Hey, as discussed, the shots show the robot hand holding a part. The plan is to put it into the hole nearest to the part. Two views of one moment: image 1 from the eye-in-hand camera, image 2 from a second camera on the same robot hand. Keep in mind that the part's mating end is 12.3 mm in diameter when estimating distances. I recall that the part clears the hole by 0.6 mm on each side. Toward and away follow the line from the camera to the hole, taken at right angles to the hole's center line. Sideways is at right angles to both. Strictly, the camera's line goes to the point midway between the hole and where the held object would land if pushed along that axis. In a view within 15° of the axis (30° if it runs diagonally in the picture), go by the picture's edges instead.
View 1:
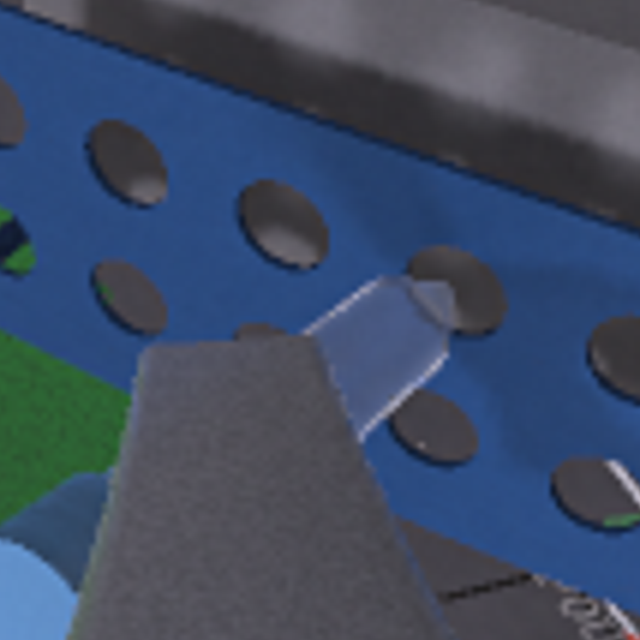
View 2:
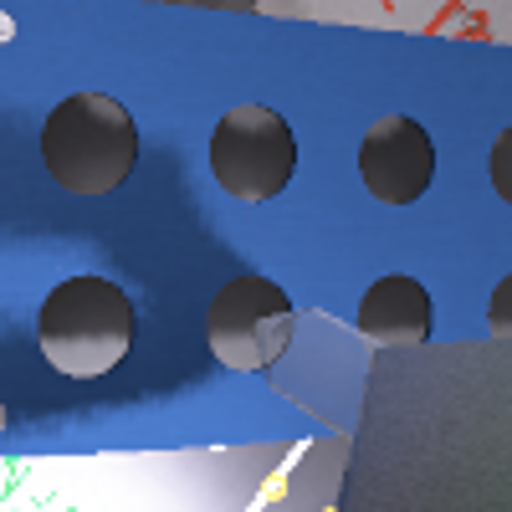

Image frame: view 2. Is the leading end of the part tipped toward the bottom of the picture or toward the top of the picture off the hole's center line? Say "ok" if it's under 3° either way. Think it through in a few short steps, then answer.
Leading end at (262, 328)
20 mm back along its center line: (341, 376)
If it were straight, that would be at (333, 344)
The difference has a component of 29.8 px toward the bottom of the picture
At about 8.08 px/mm, that's 29.8 / 8.08 = 3.7 mm
Its tail end leans asin(3.7 / 20) = 11° that way, so its leading end points toward the top of the picture
Answer: up

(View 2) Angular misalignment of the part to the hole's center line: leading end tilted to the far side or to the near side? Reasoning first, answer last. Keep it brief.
Leading end at (262, 328)
20 mm back along its center line: (341, 376)
If it were straight, that would be at (333, 344)
The difference has a component of 16.4 px to the far side
At about 7.06 px/mm, that's 16.4 / 7.06 = 2.3 mm
Its tail end leans asin(2.3 / 20) = 7° that way, so its leading end points to the near side
Answer: near side

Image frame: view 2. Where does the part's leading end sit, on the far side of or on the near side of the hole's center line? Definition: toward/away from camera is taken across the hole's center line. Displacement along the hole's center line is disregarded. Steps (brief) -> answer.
View 2: leading end at (262, 328), hole at (251, 323)
View 1: leading end at (442, 293), hole at (454, 293)
Let g be the gap along the axis, d the offset away from view 2's camera, and s the offset downward in view 2
s ≈ 0.3 mm
In view 2 it looks 1.7 mm out along the axis: 0.43 g + 0.9 d = 1.7
In view 1 it looks 0.8 mm out along the axis: 0.69 g + 0.08 d - 0.72 s = 0.8
Solving: g = 1.3 mm, d = 1.3 mm
Answer: far side
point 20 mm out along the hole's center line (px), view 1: (380, 396)
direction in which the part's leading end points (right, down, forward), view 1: [0.53, -0.21, 0.82]
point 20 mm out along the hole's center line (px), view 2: (320, 339)
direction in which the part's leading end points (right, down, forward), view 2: [-0.64, -0.13, 0.75]
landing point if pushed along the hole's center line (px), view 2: (258, 327)
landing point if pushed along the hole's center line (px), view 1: (447, 286)

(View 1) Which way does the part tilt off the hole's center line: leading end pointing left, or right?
right

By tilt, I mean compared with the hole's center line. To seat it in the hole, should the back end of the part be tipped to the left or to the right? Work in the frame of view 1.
right
